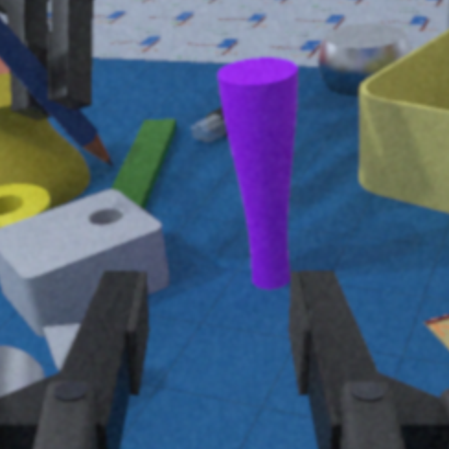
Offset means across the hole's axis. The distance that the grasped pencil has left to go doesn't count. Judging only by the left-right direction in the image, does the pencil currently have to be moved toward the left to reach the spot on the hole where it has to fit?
Yes

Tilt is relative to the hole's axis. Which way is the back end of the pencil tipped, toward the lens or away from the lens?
Toward the lens

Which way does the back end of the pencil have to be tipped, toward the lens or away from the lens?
Away from the lens

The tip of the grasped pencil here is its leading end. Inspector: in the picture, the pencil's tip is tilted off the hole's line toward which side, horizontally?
Right

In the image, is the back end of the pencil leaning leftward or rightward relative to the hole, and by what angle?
Leftward, 27°
